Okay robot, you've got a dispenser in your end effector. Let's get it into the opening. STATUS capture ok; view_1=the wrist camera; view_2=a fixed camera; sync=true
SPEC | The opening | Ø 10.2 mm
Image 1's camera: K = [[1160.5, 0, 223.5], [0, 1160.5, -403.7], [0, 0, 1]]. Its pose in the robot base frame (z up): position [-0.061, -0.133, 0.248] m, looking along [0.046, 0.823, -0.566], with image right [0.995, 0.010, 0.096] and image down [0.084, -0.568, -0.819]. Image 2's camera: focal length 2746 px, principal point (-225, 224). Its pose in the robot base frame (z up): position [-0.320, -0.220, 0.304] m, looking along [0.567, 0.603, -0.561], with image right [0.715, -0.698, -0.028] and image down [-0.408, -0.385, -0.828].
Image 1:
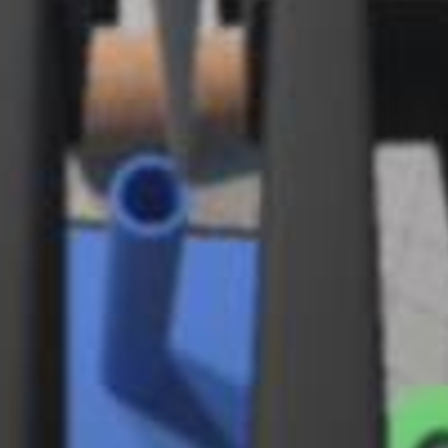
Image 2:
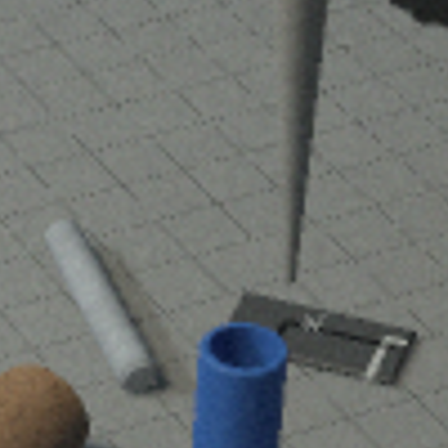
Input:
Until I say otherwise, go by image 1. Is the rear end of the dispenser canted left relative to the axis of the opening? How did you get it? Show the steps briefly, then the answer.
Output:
Lower end at (180, 182)
30 mm back along its center line: (178, 64)
If it were straight, that would be at (196, 63)
The difference has a component of 18.4 px left
At about 7.44 px/mm, that's 18.4 / 7.44 = 2.5 mm
Its rear end leans asin(2.5 / 30) = 5° that way, so its lower end points right
Answer: yes

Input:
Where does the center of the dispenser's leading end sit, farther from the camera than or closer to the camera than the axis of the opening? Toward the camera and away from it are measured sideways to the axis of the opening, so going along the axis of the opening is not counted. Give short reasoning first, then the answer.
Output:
Image 1: lower end at (180, 182), opening at (151, 194)
Image 2: lower end at (290, 281), opening at (243, 347)
Let g be the gap along the axis, d the offset away from image 1's camera, and s the offset to the right in image 1
s ≈ 4.2 mm
In image 1 it looks 2.0 mm out along the axis: 0.47 g + 0.88 d - 0.02 s = 2.0
In image 2 it looks 9.9 mm out along the axis: 0.8 g + 0.37 d + 0.46 s = 9.9
Solving: g = 11.8 mm, d = -3.9 mm
Answer: closer

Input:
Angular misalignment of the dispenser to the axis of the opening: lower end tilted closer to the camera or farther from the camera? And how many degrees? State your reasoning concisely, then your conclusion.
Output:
If it were straight, the dispenser would be seen about 29° from end-on
It's seen about 28° from end-on
Its rear end leans 29 - 28 = 1° closer to the camera, so its lower end points farther from the camera
Answer: farther, 1°
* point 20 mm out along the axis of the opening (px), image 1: (159, 123)
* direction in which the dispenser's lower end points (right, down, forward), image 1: [-0.01, 0.82, 0.57]
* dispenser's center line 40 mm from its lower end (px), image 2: (299, 46)
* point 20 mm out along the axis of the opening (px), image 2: (253, 232)
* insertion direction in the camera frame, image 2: [0.03, 0.83, 0.56]
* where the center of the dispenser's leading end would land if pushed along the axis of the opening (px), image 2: (283, 347)
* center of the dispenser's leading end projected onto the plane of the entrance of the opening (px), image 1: (174, 222)
